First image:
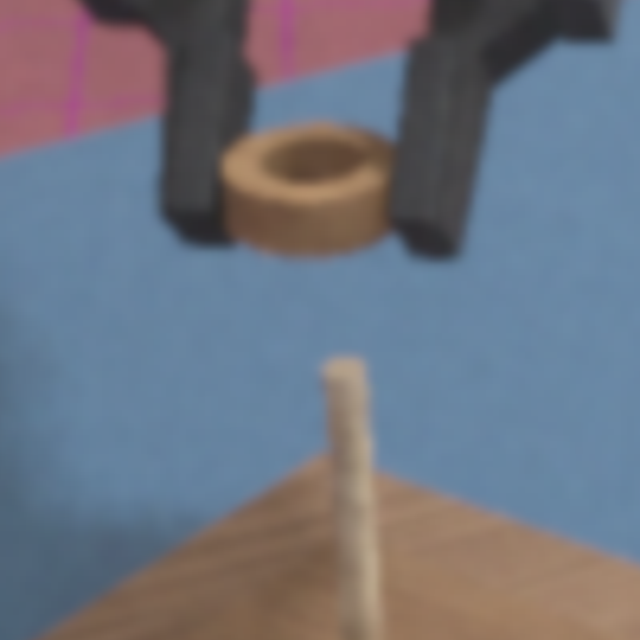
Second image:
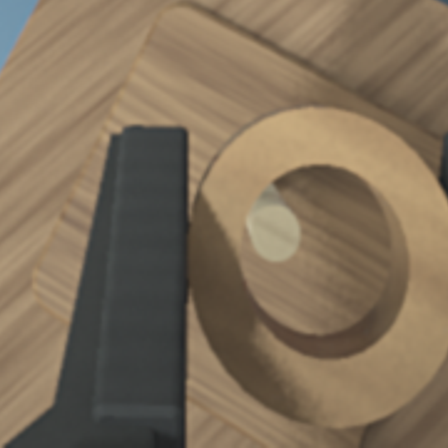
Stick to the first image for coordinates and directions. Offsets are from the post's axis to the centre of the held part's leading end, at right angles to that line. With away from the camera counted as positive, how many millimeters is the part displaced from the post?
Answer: -1.7 mm

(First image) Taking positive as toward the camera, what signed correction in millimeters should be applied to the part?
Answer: -1.7 mm

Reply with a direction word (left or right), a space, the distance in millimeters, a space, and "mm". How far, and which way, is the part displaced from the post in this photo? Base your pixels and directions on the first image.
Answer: left 2.7 mm

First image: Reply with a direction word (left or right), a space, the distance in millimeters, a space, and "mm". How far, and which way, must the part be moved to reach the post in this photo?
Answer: right 2.7 mm

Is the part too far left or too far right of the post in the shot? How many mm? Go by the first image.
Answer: Left, 2.7 mm
